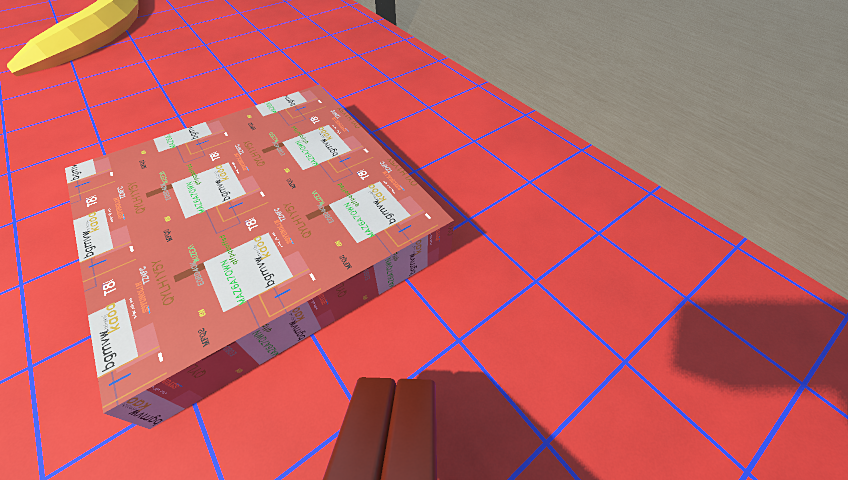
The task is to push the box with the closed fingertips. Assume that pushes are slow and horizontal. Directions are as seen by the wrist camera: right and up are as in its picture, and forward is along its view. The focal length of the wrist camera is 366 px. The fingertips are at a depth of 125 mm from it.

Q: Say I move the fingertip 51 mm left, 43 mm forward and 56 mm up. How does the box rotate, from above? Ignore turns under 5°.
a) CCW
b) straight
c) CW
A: b

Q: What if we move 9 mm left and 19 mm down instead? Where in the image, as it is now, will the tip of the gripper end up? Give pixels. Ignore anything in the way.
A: (370, 458)

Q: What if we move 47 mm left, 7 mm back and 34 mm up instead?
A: (247, 307)

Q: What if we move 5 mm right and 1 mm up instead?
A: (410, 398)

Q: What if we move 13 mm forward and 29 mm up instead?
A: (399, 311)

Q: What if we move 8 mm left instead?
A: (371, 402)
